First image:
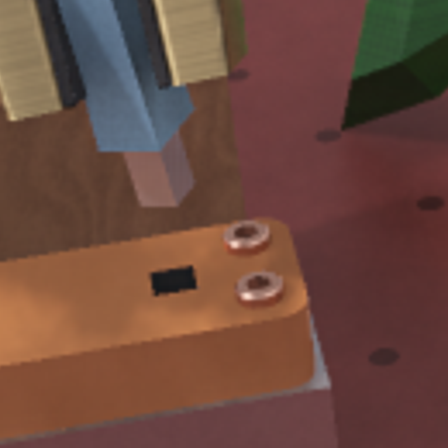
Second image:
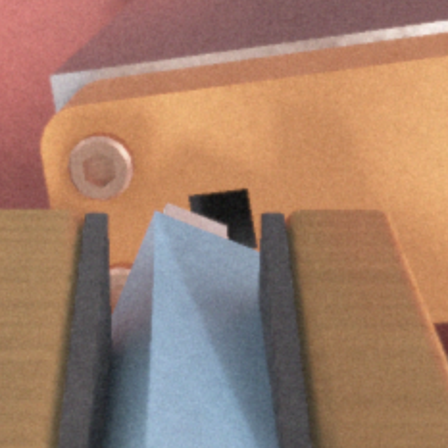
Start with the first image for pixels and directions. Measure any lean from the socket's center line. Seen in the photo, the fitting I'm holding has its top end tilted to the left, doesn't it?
Yes
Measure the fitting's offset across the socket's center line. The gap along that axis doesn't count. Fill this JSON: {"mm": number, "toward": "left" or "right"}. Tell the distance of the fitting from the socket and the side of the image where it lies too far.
{"mm": 0.9, "toward": "right"}
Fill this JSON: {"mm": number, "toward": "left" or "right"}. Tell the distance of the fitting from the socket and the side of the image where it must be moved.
{"mm": 0.9, "toward": "left"}
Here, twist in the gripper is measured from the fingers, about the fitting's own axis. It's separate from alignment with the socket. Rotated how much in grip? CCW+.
-22°
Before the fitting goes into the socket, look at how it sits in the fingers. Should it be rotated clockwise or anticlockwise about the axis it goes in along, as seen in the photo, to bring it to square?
It should be rotated anticlockwise.
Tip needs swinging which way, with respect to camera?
Away from the camera.
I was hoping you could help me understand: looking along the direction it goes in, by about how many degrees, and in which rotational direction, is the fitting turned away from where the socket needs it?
32° clockwise
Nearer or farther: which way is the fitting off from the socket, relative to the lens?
Nearer
